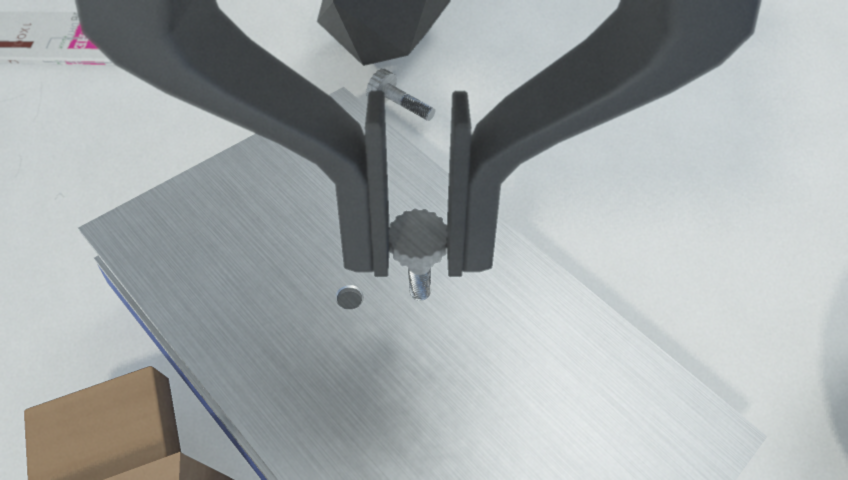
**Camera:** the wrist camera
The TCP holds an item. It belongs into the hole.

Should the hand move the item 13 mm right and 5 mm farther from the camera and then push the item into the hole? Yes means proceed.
No. That move goes the wrong way. Swing the item's back end 6 degrees right and 3 degrees farther from the camera, pivoting on its tip. Move the item 13 mm left and 5 mm farther from the camera. Then guide it straight in.
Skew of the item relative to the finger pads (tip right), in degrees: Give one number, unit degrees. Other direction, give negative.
1
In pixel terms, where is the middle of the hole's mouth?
x=349, y=297
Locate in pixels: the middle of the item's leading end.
x=420, y=291
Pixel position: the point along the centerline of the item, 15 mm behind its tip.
x=418, y=245
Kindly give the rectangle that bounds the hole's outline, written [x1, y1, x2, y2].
[336, 286, 362, 308]
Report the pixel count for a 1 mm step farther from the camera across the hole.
4.4
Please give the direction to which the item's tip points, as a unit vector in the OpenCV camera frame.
[0.02, 0.57, 0.82]
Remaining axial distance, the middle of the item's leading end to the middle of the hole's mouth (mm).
12 mm
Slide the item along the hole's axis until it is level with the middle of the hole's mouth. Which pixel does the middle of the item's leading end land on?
x=414, y=323
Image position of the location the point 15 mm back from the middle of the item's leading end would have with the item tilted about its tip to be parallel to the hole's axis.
x=428, y=243
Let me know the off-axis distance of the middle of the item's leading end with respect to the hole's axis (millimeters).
14 mm
